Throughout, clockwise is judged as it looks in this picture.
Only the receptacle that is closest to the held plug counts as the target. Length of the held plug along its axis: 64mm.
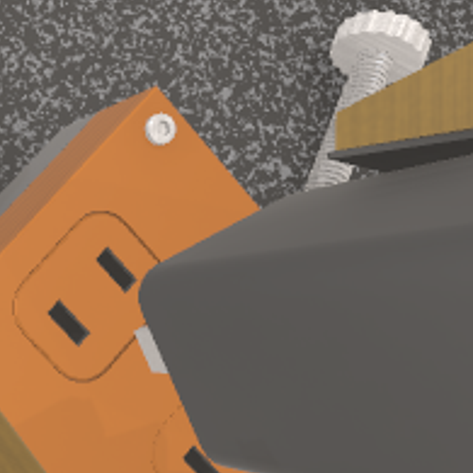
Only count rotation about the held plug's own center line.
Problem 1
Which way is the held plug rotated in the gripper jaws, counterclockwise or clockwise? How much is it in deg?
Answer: counterclockwise, 26 deg
